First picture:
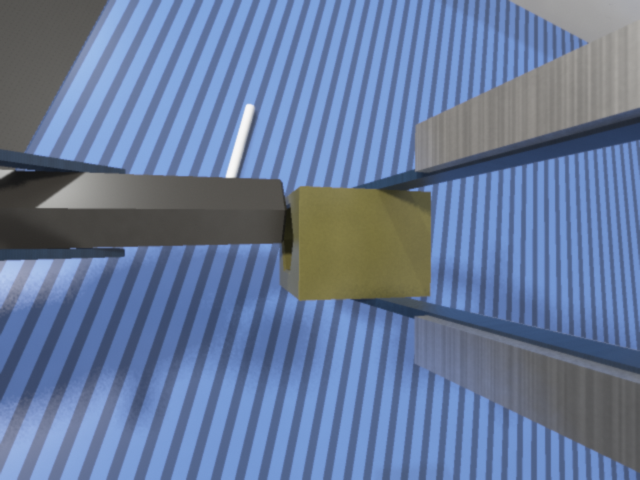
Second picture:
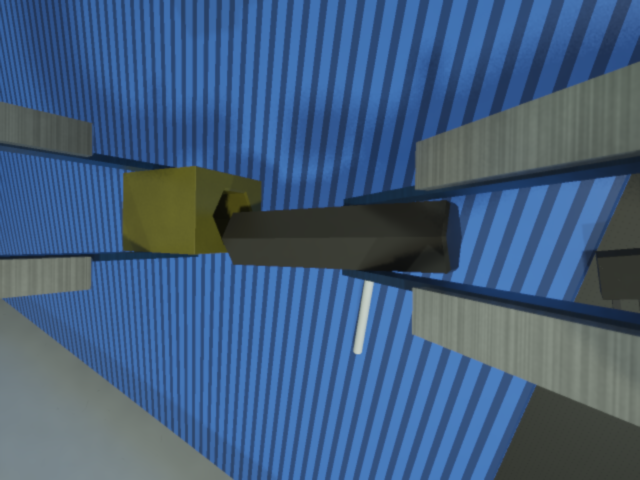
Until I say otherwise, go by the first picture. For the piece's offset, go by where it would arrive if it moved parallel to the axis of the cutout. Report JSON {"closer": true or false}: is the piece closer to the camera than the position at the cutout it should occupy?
{"closer": false}
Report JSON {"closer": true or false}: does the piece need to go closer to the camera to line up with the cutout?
{"closer": true}
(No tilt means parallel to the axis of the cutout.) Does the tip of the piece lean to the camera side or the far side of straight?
It leans to the far side, by 4.1°.
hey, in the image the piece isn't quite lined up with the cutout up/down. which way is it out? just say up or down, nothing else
up
